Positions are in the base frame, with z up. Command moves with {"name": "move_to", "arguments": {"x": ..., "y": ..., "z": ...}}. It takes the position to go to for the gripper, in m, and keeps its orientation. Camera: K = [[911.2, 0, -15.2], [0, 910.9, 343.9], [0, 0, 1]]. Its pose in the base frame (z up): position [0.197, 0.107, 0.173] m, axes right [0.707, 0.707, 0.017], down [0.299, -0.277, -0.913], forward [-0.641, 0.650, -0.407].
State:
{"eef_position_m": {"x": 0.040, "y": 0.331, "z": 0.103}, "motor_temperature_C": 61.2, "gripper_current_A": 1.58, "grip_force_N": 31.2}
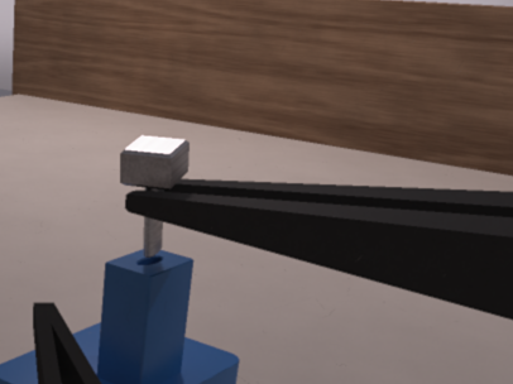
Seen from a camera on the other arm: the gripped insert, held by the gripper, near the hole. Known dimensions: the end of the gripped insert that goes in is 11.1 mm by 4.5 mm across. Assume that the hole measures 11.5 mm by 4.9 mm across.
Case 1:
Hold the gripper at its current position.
{"name": "move_to", "arguments": {"x": 0.040, "y": 0.331, "z": 0.103}}
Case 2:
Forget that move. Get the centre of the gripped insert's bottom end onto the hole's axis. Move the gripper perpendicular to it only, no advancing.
{"name": "move_to", "arguments": {"x": 0.039, "y": 0.331, "z": 0.103}}
